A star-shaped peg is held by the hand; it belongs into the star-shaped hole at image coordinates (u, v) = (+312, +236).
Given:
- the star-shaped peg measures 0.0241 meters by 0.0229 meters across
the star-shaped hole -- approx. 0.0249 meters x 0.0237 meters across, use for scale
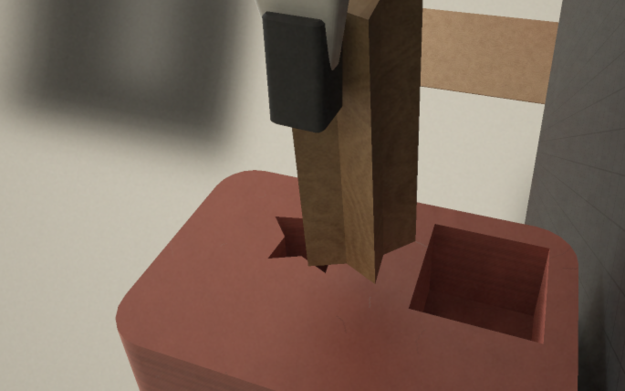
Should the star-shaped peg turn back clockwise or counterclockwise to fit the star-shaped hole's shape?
counterclockwise
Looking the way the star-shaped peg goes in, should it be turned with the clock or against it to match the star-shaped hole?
Against it
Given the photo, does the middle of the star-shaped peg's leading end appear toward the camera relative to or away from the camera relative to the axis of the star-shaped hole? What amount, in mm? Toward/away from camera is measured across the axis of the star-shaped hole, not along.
toward, 16.9 mm
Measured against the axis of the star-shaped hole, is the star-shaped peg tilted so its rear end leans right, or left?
left
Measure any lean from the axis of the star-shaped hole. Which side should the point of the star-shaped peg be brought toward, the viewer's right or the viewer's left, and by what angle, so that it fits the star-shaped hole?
The viewer's left, 2°
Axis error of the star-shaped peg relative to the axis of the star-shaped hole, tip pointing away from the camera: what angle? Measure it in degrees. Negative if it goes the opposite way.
1
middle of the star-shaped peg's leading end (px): (357, 240)
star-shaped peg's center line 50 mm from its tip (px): (347, 33)
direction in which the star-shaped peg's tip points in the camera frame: [0.05, 0.83, 0.56]
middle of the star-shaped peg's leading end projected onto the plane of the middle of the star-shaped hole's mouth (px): (358, 285)
